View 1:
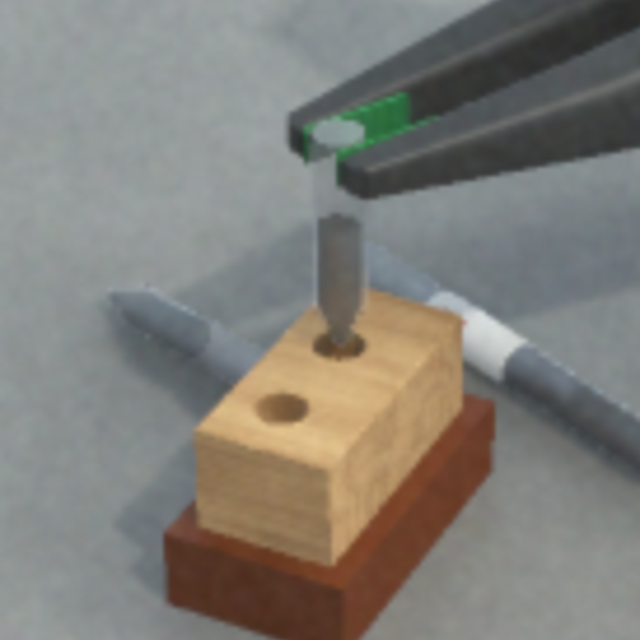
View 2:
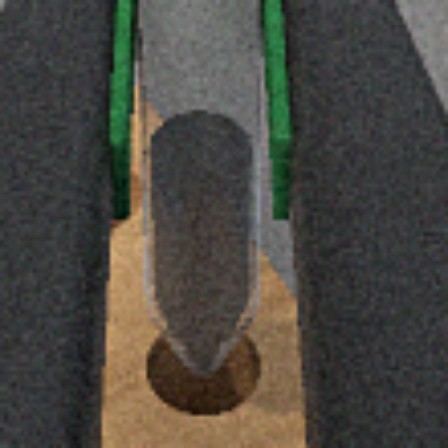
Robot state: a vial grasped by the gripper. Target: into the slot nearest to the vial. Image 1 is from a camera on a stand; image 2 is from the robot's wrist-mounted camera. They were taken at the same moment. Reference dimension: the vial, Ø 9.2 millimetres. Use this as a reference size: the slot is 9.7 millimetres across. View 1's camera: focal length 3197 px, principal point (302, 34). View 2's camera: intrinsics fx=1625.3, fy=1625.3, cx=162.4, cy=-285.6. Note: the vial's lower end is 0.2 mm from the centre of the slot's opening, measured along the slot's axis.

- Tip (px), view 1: (340, 344)
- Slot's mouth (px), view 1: (339, 345)
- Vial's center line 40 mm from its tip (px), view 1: (338, 153)
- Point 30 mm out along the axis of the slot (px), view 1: (337, 203)
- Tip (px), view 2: (202, 366)
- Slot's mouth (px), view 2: (203, 365)
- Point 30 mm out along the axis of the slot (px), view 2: (201, 97)
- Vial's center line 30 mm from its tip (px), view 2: (199, 98)
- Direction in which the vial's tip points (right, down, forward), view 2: [0.02, 0.87, 0.50]
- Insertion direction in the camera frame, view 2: [0.02, 0.87, 0.50]
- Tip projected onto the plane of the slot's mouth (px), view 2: (202, 367)
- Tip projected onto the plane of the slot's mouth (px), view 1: (340, 345)
